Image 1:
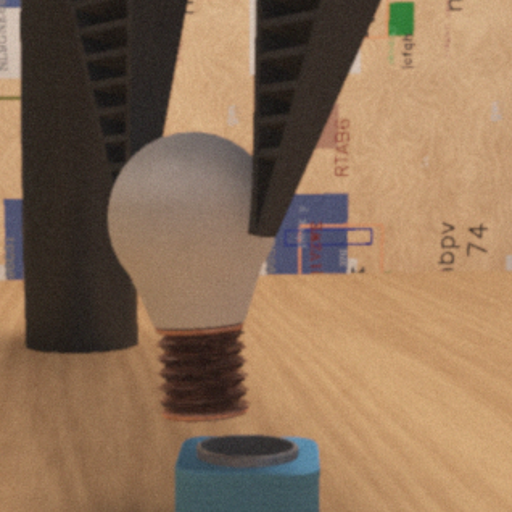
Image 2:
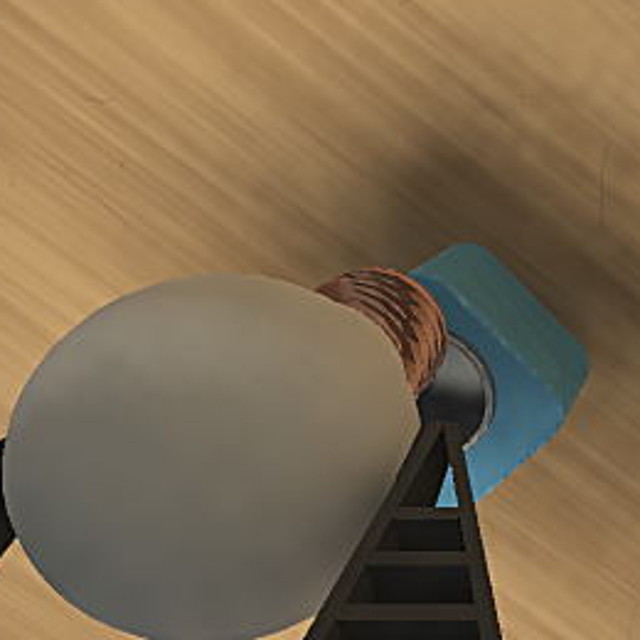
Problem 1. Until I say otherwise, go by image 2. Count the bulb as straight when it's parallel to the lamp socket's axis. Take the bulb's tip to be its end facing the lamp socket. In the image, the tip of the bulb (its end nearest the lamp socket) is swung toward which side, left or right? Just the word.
left
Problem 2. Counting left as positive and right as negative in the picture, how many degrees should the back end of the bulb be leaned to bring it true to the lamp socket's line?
4°
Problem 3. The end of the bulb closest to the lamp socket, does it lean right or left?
It leans left.
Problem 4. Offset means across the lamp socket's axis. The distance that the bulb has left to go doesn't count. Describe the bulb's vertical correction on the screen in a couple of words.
Move it down
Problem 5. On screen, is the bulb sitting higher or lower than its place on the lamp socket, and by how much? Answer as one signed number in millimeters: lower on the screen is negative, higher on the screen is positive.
+18.0 mm
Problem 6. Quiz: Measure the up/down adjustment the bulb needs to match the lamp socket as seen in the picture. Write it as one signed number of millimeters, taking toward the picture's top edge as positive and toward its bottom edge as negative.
-18.0 mm
